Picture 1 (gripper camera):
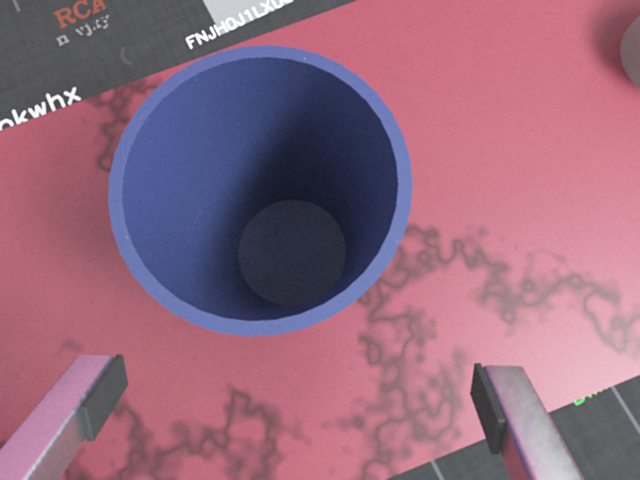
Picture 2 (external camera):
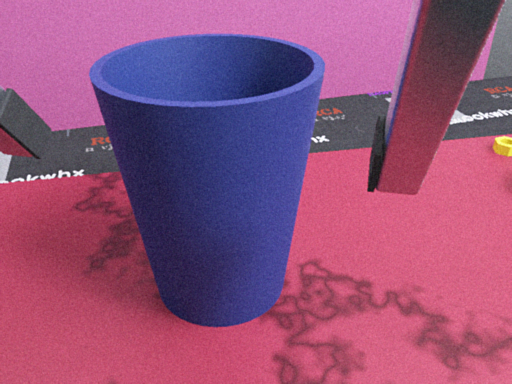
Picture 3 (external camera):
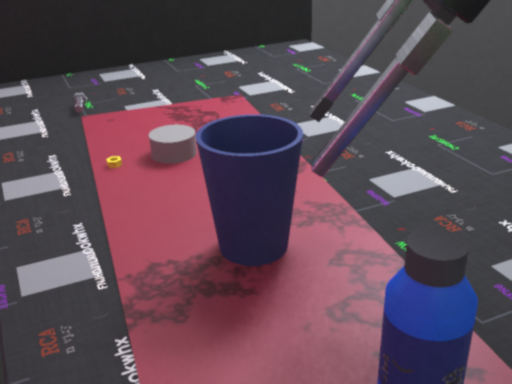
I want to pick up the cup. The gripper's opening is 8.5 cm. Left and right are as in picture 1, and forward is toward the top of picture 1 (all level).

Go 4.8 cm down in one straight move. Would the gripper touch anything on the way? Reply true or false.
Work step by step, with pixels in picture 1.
Path of the gripper's tip: (296, 373) to (308, 366)
Height above the table: 8.4 cm to 3.6 cm
Nothing is in the way.
Answer: false
